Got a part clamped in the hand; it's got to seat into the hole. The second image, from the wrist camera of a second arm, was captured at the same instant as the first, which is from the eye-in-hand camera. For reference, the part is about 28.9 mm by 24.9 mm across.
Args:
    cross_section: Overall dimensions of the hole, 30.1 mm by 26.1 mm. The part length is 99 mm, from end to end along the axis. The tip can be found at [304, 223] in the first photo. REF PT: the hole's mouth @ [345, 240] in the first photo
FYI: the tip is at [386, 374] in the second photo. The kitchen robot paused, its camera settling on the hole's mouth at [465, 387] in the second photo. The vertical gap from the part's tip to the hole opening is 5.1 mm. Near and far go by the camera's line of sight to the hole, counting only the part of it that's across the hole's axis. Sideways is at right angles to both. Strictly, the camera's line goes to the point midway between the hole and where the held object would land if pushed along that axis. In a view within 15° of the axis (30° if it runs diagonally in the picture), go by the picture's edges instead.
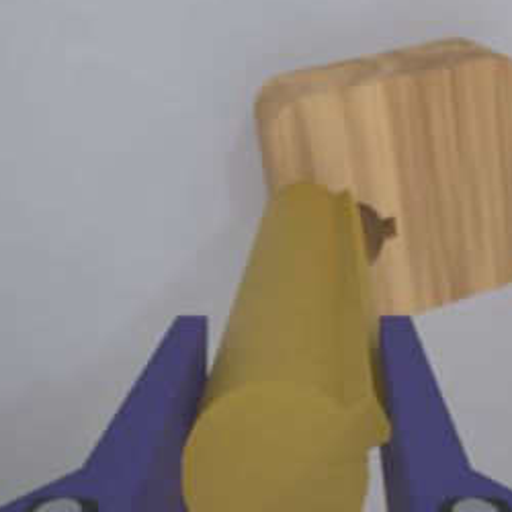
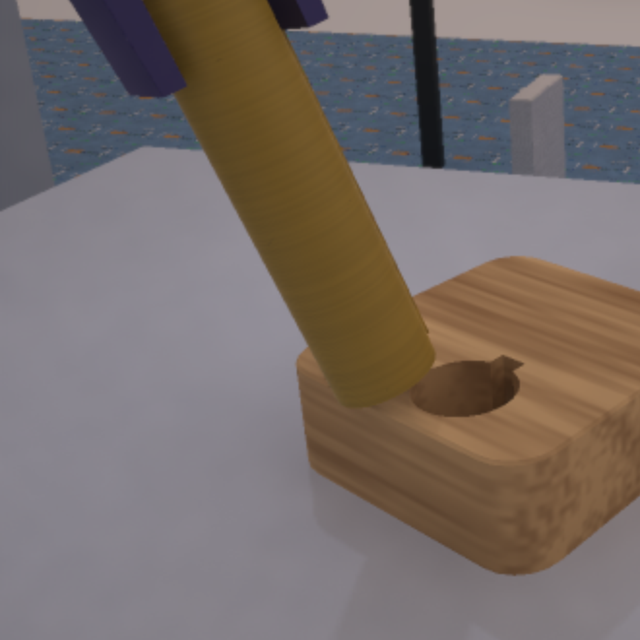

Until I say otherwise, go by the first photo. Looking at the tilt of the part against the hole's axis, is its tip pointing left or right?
right
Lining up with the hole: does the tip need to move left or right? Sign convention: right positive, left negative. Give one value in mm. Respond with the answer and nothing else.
8.5
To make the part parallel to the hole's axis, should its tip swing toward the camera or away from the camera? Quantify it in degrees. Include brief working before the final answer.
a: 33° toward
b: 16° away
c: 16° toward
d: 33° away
Tip at [304, 223]
50 mm back along its center line: [295, 301]
If it were straight, that would be at [357, 336]
The difference has a component of 53.7 px toward the camera
At about 3.92 px/mm, that's 53.7 / 3.92 = 13.7 mm
Its tail end leans asin(13.7 / 50) = 16° that way, so its tip points away from the camera
Answer: c
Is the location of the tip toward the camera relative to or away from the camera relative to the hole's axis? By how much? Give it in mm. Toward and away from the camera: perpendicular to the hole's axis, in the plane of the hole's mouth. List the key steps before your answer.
The first photo: tip at [304, 223], hole at [345, 240]
The second photo: tip at [386, 374], hole at [465, 387]
Let g be the gap along the axis, d the offset away from the first photo's camera, and s the offset to the right in the first photo
s ≈ -8.5 mm
In the first photo it looks -10.4 mm out along the axis: 0.57 g + 0.82 d + 0.03 s = -10.4
In the second photo it looks 4.8 mm out along the axis: 0.86 g - 0.26 d + 0.43 s = 4.8
Solving: g = 5.0 mm, d = -15.9 mm
Answer: toward, 15.9 mm
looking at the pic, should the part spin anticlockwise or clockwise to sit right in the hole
clockwise
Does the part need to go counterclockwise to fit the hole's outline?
No
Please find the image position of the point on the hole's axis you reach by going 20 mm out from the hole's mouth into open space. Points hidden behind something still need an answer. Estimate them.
[366, 277]
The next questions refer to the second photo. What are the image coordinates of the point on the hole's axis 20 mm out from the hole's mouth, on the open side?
[459, 312]
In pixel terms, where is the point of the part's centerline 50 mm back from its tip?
[292, 189]
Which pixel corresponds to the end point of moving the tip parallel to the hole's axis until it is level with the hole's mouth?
[388, 393]
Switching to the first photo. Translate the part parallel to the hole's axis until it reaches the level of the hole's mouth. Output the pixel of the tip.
[300, 214]
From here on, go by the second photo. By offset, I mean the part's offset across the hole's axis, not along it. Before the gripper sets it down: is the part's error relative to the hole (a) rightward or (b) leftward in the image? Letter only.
b
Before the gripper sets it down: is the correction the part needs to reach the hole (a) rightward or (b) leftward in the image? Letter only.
a
